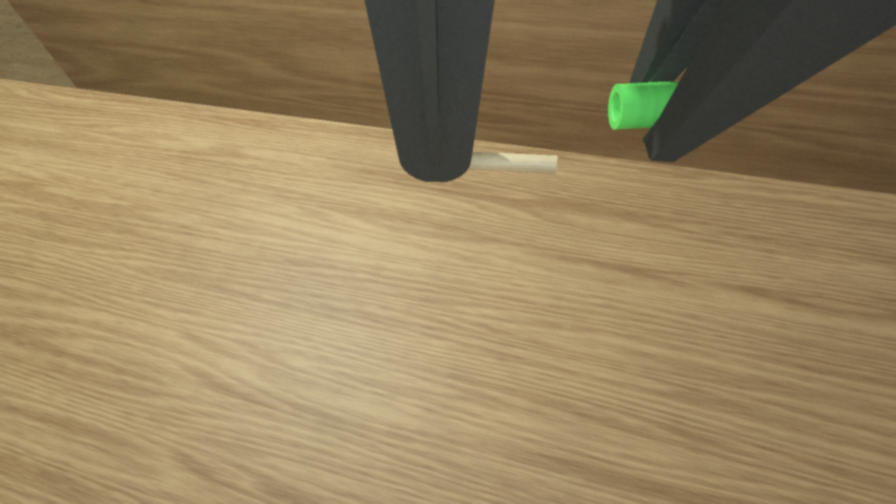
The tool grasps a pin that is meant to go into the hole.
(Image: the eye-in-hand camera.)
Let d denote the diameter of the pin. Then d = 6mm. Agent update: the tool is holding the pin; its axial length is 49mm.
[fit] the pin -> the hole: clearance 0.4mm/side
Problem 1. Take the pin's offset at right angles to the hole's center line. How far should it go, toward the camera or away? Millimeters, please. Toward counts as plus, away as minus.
+19 mm
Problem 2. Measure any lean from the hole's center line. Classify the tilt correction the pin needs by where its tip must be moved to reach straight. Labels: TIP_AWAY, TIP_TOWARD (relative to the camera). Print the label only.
TIP_AWAY
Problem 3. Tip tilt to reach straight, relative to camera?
10° away from the camera.
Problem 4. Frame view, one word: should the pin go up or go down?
up
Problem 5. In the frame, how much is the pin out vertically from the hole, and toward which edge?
16 mm, toward the bottom edge
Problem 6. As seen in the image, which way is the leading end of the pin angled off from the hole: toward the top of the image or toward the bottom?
bottom
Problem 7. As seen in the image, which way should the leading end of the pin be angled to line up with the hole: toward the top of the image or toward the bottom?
top
